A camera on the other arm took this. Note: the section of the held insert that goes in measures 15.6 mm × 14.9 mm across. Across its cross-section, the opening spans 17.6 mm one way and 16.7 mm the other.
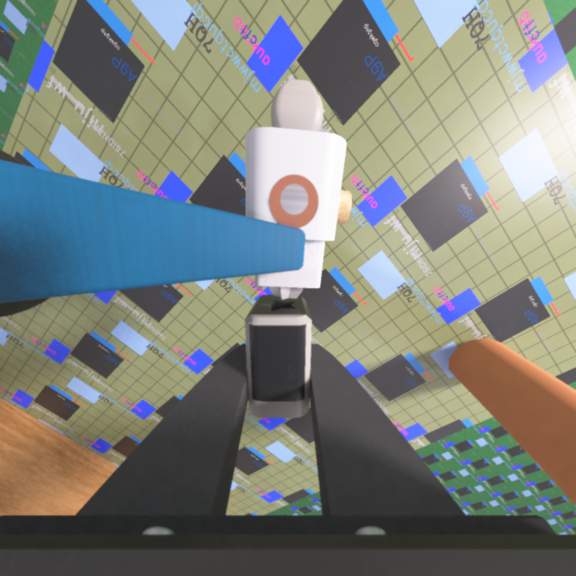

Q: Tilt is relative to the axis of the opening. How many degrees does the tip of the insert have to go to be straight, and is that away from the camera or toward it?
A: 6°, toward the camera
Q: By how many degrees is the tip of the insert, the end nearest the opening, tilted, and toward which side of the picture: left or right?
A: 3° to the left
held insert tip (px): [285, 295]
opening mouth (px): [279, 304]
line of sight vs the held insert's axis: 70°
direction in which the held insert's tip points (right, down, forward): [-0.06, 0.95, 0.30]
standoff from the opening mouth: 4.2 mm
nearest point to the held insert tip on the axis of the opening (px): [279, 295]
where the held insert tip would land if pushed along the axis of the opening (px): [285, 304]
